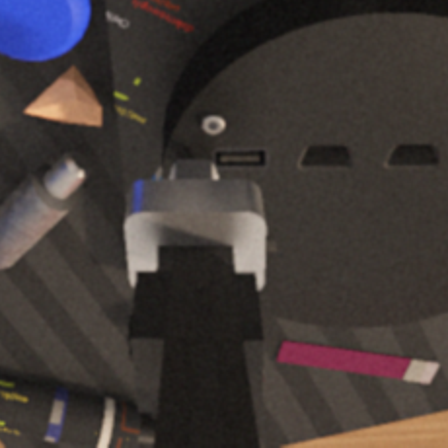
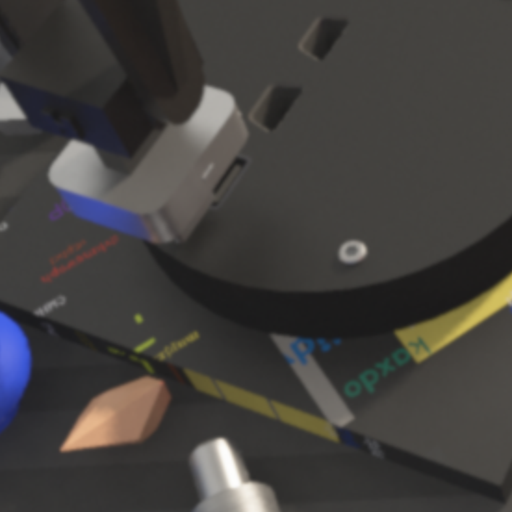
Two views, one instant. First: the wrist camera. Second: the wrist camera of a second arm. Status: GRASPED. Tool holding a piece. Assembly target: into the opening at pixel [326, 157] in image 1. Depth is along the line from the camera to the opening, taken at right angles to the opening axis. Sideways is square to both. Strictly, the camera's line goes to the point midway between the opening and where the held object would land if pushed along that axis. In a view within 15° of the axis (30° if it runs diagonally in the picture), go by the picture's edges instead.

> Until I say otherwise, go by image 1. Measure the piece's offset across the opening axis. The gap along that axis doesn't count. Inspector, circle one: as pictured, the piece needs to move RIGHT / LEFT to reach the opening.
Right
